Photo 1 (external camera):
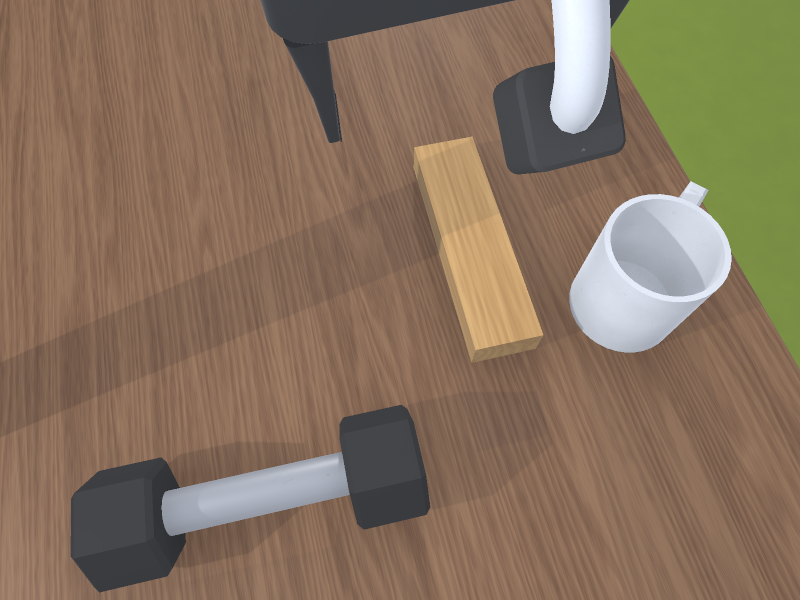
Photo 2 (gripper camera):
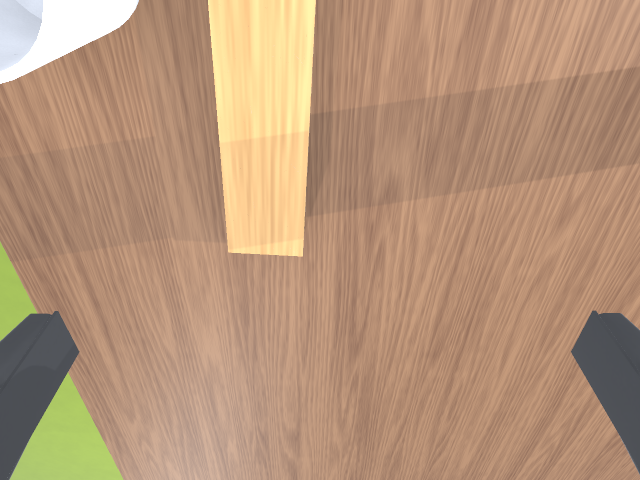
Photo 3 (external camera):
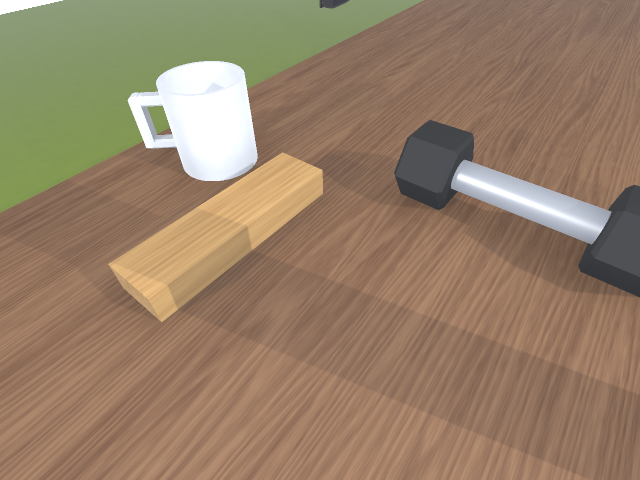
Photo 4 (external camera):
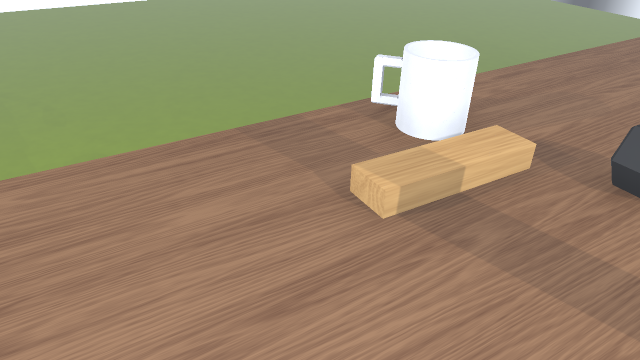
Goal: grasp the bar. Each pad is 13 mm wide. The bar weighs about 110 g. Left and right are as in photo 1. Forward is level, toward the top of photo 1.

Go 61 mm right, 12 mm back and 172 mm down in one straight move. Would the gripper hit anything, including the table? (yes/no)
yes
